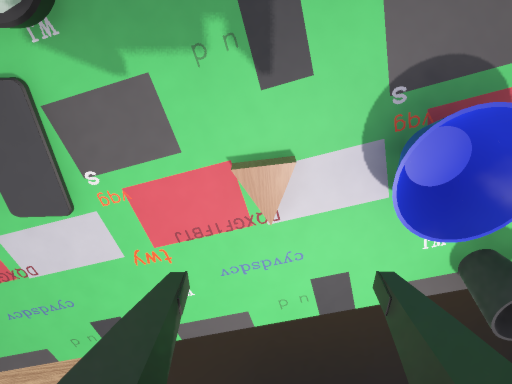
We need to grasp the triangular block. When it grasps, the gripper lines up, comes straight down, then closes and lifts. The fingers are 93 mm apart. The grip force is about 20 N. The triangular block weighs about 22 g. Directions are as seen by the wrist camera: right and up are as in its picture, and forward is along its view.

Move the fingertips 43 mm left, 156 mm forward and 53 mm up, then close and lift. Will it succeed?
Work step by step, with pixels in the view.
Open fingertips: [181, 183] and [272, 182]
Their height above the table: 5 mm
Way in: a finger hits the triangular block at [272, 182].
Answer: No

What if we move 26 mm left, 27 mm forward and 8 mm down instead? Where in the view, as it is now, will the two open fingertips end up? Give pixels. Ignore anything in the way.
[155, 279] and [311, 279]

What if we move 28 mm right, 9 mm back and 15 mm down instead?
[243, 315] and [440, 315]

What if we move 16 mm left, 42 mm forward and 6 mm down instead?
[179, 268] and [323, 268]

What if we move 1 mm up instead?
[188, 276] and [374, 276]
